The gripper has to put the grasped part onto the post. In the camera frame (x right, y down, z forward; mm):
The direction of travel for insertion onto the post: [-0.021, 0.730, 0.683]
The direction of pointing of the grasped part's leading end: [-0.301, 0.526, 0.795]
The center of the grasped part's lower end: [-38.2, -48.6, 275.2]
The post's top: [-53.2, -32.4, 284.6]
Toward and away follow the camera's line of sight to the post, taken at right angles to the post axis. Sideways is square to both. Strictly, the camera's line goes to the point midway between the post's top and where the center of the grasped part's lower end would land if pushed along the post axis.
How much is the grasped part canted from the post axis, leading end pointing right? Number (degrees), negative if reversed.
-14
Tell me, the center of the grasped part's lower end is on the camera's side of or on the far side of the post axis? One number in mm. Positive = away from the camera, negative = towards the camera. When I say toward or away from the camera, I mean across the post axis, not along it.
2
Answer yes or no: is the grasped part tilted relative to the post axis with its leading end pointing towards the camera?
No
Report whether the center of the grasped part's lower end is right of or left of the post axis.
Right
